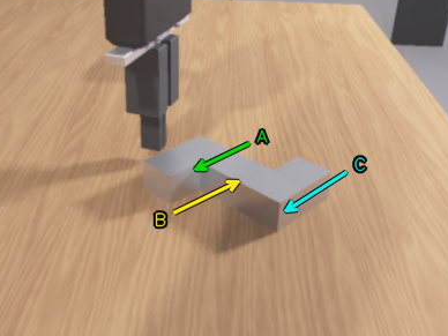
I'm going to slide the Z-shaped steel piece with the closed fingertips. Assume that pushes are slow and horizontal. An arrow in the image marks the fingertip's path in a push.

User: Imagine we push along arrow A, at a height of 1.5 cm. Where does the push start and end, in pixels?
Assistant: From (248, 143) to (196, 169)

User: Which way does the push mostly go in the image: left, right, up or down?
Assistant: left

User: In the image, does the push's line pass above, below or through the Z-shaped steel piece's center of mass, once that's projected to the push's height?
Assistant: Above it

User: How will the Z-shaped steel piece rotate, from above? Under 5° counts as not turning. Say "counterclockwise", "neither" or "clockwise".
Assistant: counterclockwise
